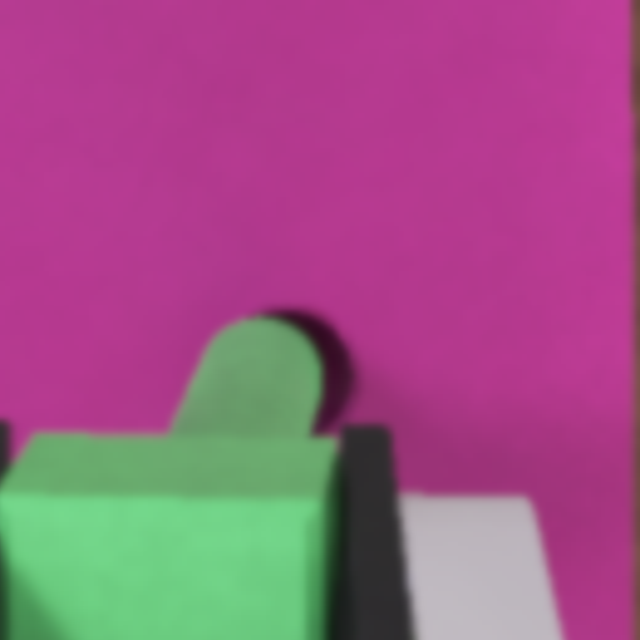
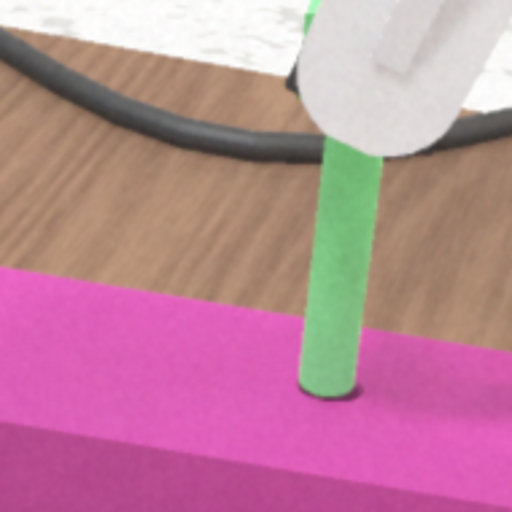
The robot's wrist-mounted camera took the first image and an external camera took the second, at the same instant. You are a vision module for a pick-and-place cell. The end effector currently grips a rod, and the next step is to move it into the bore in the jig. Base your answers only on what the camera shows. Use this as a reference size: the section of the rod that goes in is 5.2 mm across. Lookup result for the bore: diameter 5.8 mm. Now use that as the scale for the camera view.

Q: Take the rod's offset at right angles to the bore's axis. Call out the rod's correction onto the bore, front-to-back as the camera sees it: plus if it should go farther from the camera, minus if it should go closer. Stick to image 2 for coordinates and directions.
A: +1.3 mm
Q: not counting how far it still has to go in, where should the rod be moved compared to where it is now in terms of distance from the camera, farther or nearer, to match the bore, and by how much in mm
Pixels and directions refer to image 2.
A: farther, 1.3 mm
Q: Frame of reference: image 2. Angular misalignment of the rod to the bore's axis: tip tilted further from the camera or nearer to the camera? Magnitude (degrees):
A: further, 12°
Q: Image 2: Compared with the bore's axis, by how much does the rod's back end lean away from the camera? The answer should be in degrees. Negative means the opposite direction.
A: -12
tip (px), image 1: [260, 378]
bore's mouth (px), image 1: [288, 378]
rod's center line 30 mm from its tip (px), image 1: [192, 568]
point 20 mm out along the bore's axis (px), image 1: [367, 487]
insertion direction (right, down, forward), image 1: [-0.13, 0.02, 0.99]
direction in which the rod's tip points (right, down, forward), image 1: [0.08, 0.01, 1.00]
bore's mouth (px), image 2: [329, 387]
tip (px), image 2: [326, 381]
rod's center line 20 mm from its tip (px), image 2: [348, 200]
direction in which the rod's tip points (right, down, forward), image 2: [-0.12, 0.80, 0.59]
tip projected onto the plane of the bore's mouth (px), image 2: [324, 392]
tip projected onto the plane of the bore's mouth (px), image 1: [257, 372]
